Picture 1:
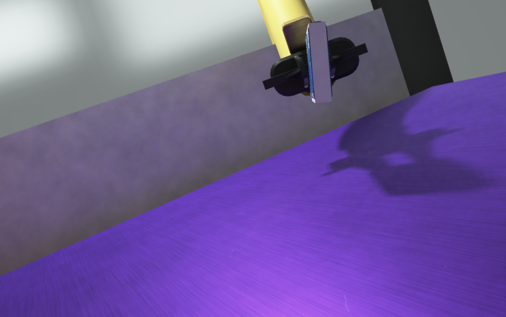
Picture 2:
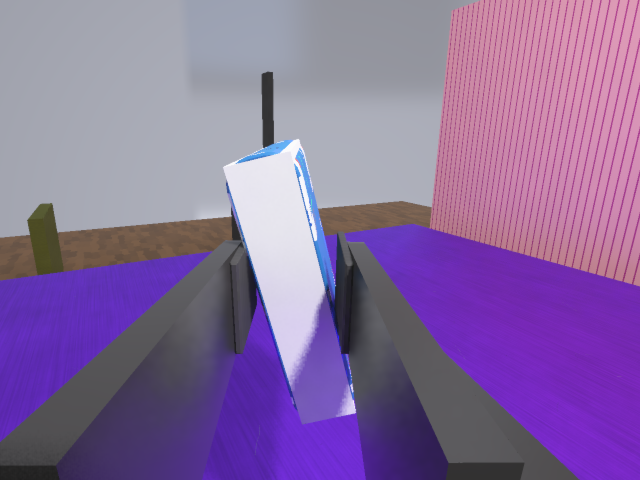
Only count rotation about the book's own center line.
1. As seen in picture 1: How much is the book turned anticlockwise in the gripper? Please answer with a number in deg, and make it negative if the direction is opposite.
-14

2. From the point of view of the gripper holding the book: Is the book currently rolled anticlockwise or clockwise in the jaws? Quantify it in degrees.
14° anticlockwise

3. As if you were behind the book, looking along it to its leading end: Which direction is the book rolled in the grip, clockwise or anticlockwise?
Anticlockwise
